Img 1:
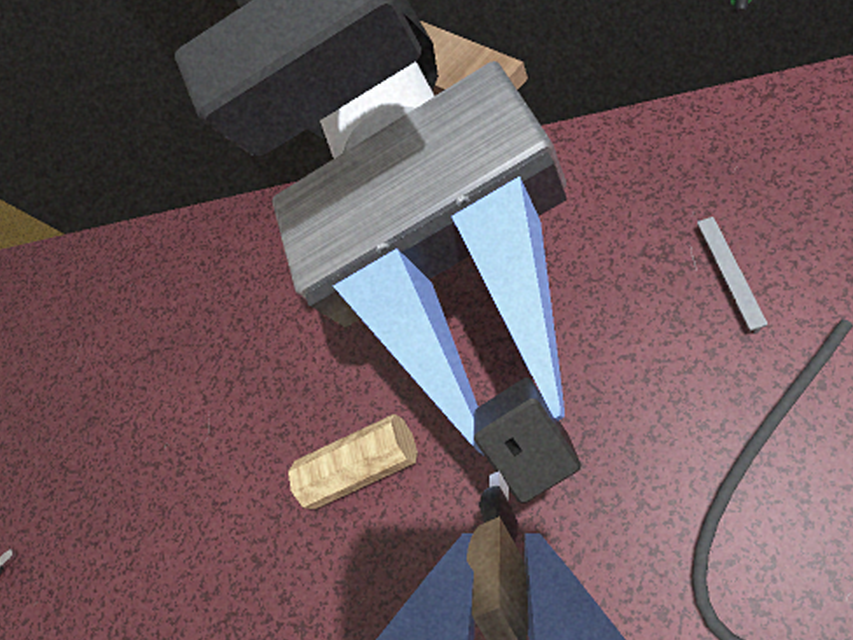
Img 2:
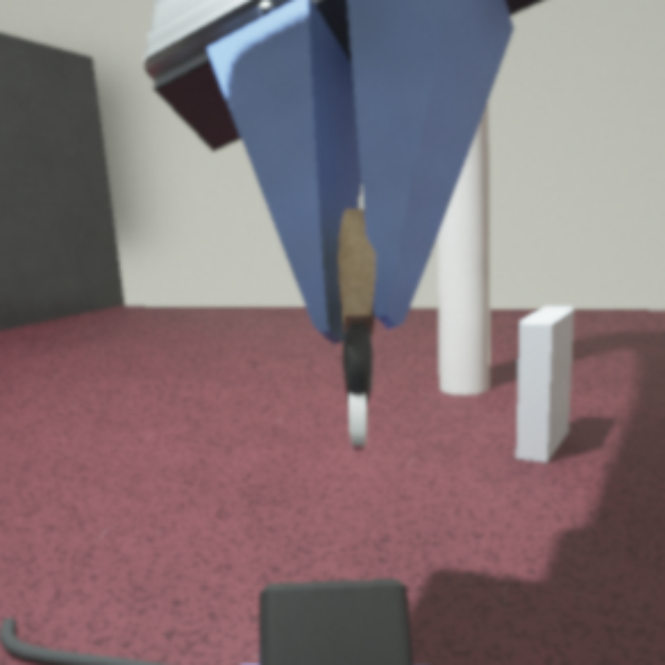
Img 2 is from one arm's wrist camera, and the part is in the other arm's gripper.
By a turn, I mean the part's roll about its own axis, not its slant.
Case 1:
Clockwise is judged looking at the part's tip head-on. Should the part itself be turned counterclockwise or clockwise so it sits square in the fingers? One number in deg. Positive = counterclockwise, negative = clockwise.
26
